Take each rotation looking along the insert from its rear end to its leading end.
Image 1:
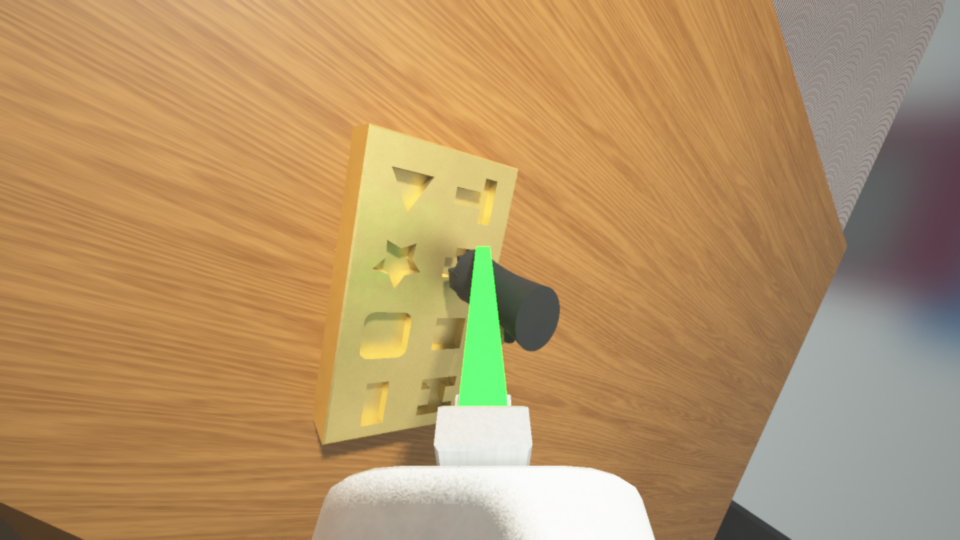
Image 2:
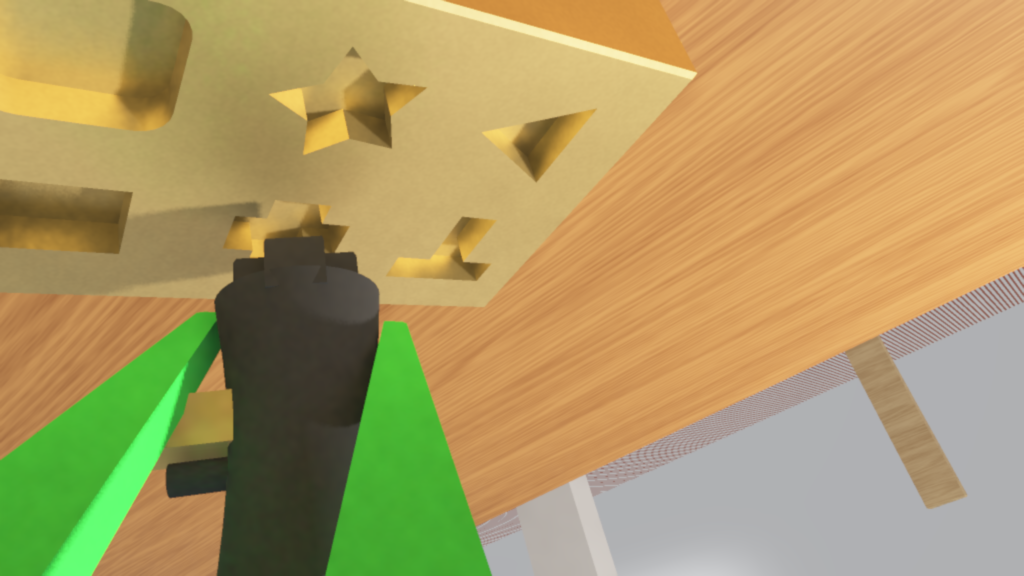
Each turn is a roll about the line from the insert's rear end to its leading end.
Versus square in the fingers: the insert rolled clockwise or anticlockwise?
Clockwise
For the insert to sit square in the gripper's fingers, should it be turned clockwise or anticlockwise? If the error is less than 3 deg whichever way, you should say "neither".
Anticlockwise
